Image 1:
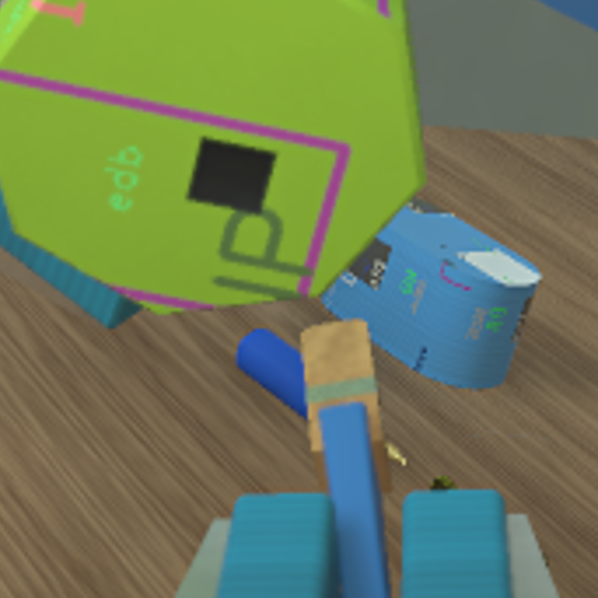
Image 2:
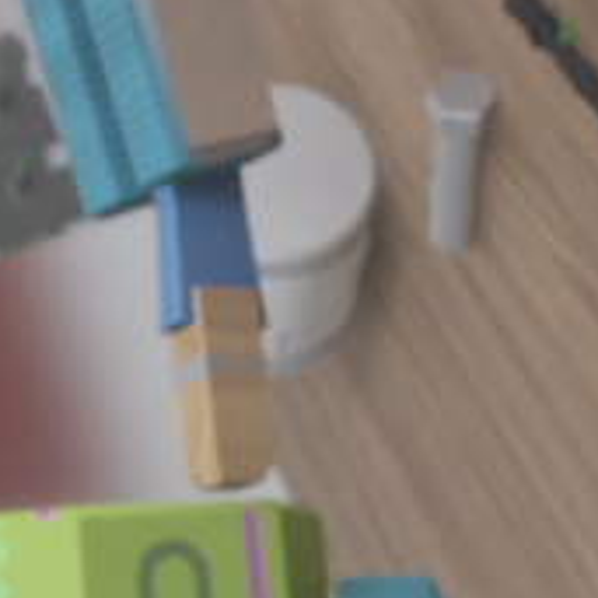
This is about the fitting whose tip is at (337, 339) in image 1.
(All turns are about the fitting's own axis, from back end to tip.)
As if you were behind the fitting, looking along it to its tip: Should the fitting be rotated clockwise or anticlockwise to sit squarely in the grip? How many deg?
clockwise, 6°
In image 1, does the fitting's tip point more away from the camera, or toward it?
away
